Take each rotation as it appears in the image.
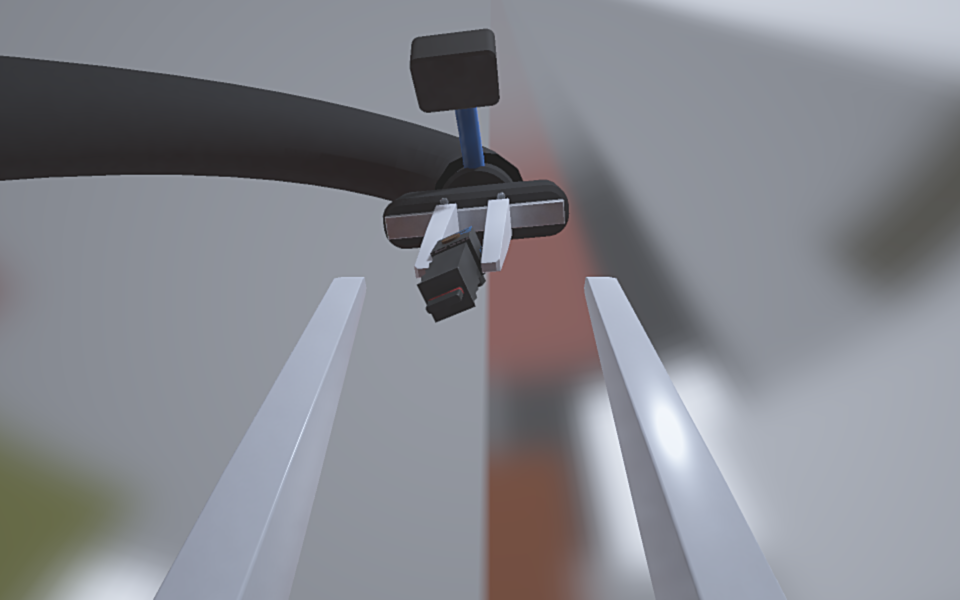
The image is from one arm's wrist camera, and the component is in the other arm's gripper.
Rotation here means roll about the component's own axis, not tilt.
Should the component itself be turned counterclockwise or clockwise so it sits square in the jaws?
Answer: Clockwise

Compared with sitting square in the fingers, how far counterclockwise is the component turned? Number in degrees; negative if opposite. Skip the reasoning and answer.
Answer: 18
